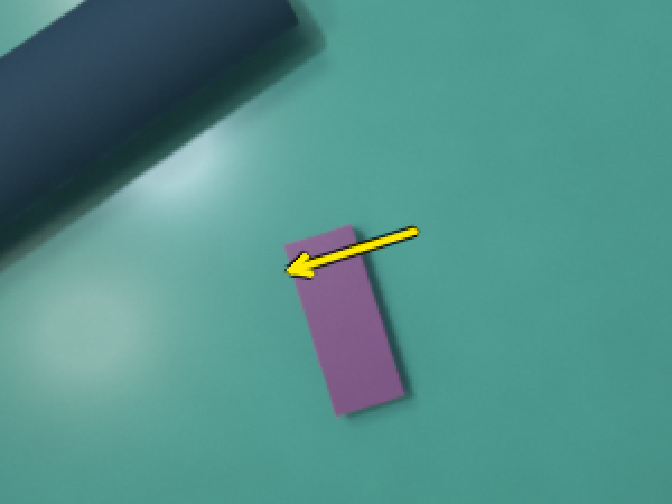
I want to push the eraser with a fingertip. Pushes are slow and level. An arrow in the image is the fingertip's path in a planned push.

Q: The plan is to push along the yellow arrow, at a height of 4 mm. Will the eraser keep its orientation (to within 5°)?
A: No
